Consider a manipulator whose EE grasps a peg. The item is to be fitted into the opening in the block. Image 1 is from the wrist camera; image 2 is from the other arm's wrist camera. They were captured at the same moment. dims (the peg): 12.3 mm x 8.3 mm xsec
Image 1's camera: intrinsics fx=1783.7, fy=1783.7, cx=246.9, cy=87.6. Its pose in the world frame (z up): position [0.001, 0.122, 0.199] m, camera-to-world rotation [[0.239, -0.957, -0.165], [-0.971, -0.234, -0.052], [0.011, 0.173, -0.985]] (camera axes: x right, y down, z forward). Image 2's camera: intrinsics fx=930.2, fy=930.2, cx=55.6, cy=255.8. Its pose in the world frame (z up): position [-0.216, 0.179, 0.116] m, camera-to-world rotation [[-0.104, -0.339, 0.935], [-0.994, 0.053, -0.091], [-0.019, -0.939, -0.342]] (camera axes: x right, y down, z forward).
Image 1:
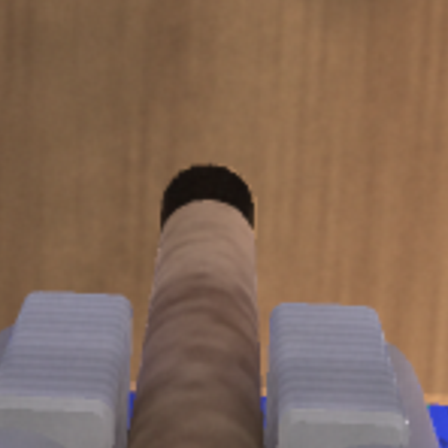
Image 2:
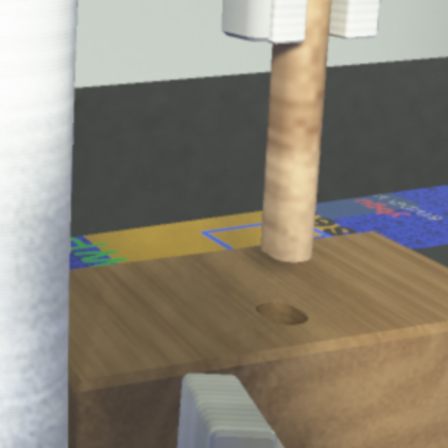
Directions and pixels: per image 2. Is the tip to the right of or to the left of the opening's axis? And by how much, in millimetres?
0.0 mm

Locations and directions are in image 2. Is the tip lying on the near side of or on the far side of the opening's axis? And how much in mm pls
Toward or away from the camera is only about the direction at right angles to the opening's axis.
Far side, 0.1 mm

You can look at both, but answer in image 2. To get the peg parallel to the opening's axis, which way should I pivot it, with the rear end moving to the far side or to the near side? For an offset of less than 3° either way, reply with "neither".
neither
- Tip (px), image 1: (206, 269)
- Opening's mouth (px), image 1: (206, 230)
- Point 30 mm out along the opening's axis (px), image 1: (202, 328)
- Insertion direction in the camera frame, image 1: [-0.01, -0.17, 0.98]
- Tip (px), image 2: (285, 251)
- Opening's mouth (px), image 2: (281, 312)
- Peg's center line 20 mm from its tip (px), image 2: (292, 157)
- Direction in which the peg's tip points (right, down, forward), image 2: [0.02, 0.94, 0.34]
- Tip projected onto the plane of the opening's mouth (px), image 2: (281, 312)
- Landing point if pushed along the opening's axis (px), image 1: (207, 229)

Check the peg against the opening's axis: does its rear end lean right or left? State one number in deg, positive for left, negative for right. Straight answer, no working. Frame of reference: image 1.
0
